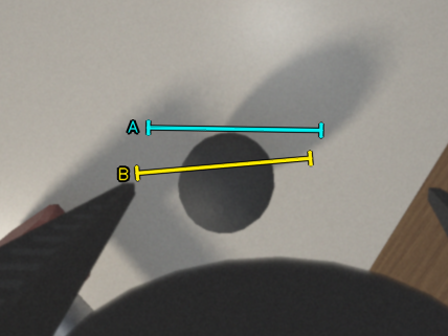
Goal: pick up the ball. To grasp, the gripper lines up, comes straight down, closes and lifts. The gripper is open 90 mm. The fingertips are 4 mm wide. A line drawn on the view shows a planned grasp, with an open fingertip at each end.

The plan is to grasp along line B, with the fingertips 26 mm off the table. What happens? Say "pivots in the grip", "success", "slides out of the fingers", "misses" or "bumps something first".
success
